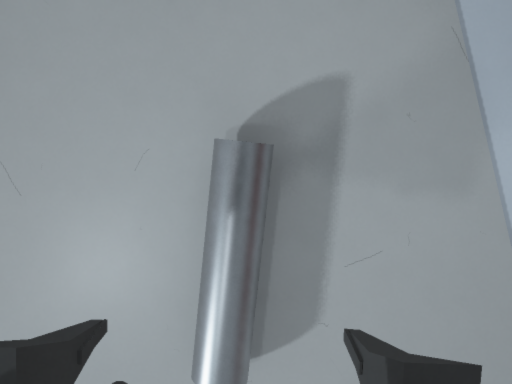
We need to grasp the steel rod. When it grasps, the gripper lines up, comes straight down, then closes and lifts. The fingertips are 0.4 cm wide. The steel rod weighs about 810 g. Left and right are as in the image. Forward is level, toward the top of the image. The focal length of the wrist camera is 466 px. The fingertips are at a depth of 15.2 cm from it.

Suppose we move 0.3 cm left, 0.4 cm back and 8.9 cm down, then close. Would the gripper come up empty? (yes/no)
yes

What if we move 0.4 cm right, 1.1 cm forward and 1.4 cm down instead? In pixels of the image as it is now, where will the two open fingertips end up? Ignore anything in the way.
(131, 278) and (348, 287)

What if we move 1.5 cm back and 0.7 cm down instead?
(115, 359) and (338, 367)
